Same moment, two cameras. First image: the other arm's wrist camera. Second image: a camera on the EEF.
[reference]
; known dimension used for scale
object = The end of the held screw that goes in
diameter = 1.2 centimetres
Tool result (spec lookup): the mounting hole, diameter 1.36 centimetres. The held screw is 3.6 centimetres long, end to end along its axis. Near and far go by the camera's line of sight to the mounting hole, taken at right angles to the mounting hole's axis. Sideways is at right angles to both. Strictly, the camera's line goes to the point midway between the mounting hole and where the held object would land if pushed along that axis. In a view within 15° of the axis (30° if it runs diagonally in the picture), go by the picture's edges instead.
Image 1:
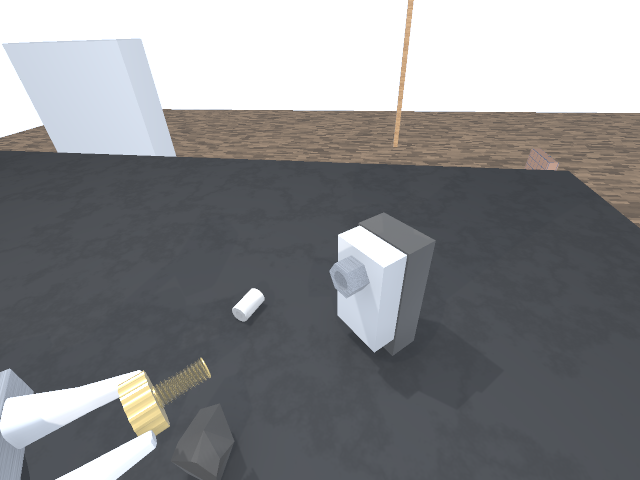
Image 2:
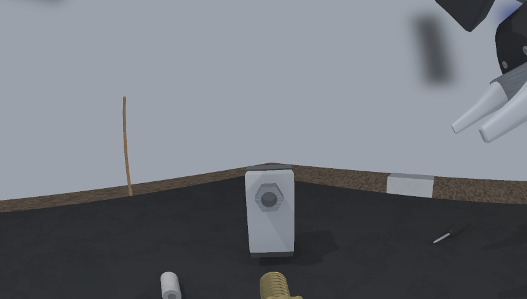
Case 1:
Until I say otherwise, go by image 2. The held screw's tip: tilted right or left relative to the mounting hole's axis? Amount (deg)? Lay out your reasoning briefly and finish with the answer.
Tip at [272, 281]
10 mm back along its center line: [275, 295]
If it were straight, that would be at [273, 295]
The difference has a component of 2.1 px right
At about 2.47 px/mm, that's 2.1 / 2.47 = 0.9 mm
Its rear end leans asin(0.9 / 10) = 5° that way, so its tip points left
So: 5° left
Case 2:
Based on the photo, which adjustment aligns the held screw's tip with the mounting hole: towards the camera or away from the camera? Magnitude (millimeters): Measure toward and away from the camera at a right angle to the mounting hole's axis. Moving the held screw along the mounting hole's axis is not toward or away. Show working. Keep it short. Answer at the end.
Image 2: tip at [272, 281], mounting hole at [269, 199]
Image 1: tip at [206, 367], mounting hole at [340, 281]
Let g be the gap along the axis, d the offset away from image 2's camera, and s the offset to the right in image 2
s ≈ 1.5 mm
In image 2 it looks 37.5 mm out along the axis: 0.31 g + 0.95 d - 0.01 s = 37.5
In image 1 it looks 82.5 mm out along the axis: 0.89 g + 0.35 d - 0.3 s = 82.5
Solving: g = 89.1 mm, d = 10.4 mm
So: 10.4 mm towards
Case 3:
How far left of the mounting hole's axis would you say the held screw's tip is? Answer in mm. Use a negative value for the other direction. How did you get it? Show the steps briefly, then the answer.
Tip at [272, 281], mounting hole at [269, 199]
Gap along the axis ≈ 89.5 mm
Pushed straight in, it lands at [271, 211]
Its miss has a component of 1.8 px right
Scale that way ≈ 1.21 px/mm
Offset = 1.8 / 1.21 = 1.5 mm
So: -1.5
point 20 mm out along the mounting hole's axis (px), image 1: [314, 294]
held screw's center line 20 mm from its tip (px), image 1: [166, 391]
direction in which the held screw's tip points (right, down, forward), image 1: [0.77, -0.38, 0.52]
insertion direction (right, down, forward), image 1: [0.82, -0.34, 0.46]
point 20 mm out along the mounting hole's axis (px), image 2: [269, 208]
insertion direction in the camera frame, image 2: [0.03, -0.07, 1.00]
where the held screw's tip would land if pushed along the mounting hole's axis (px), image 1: [341, 294]
